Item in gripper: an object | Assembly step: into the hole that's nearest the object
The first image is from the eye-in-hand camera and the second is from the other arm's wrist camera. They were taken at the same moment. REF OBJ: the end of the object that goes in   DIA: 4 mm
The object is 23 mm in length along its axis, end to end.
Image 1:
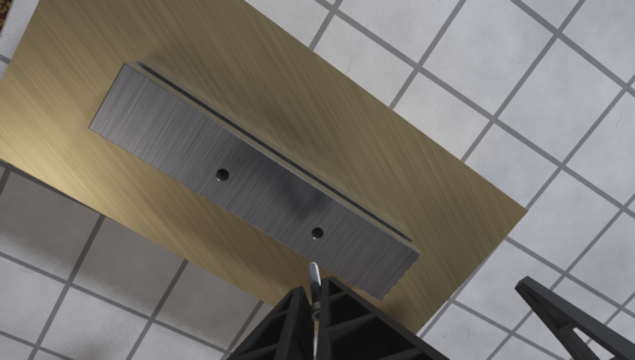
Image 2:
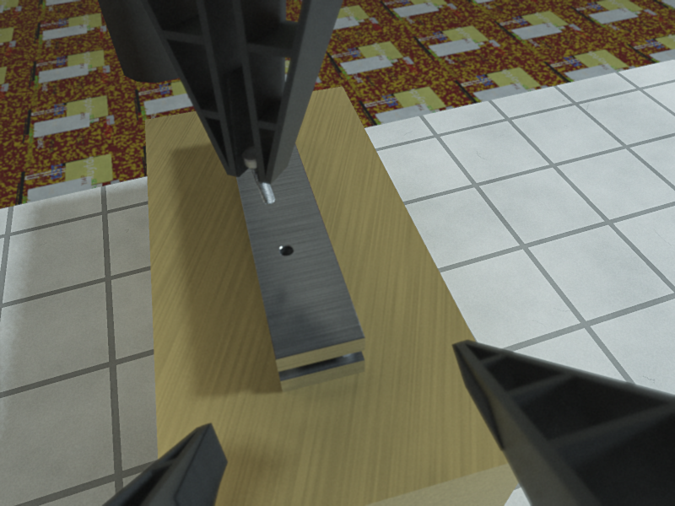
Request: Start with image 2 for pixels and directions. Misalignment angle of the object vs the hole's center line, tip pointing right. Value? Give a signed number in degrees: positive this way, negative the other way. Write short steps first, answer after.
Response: Tip at [269, 199]
20 mm back along its center line: [254, 159]
If it were straight, that would be at [260, 150]
The difference has a component of 7.5 px left
At about 3.34 px/mm, that's 7.5 / 3.34 = 2.2 mm
Its tail end leans asin(2.2 / 20) = 6° that way, so its tip points right
=> 6

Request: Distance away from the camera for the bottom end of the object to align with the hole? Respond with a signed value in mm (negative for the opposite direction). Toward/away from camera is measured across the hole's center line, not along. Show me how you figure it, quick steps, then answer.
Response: Image 2: tip at [269, 199], hole at [286, 250]
Image 1: tip at [312, 266], hole at [317, 233]
Let g be the gap along the axis, d the offset away from image 2's camera, and s the offset to the right in image 2
s ≈ -3.2 mm
In image 2 it looks 17.4 mm out along the axis: 0.68 g + 0.73 d + 0.01 s = 17.4
In image 1 it looks 11.5 mm out along the axis: 0.45 g - 0.65 d - 0.61 s = 11.5
Solving: g = 23.8 mm, d = 1.8 mm
=> -1.8

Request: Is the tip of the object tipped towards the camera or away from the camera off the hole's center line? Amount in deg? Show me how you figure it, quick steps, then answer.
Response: If it were straight, the object would be seen about 49° from end-on
It's seen about 39° from end-on
Its tail end leans 49 - 39 = 10° towards the camera, so its tip points away from the camera
=> Away, 10°
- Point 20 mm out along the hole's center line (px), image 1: [320, 257]
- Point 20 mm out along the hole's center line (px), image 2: [280, 209]
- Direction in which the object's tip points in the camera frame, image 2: [0.11, 0.52, 0.85]
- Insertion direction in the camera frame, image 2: [0.03, 0.67, 0.74]
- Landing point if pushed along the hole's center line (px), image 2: [277, 248]
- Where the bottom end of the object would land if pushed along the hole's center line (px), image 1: [309, 236]

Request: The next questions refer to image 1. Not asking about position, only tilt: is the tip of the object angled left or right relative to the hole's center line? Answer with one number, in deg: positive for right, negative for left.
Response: -2

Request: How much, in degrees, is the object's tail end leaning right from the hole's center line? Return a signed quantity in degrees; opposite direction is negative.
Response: 2
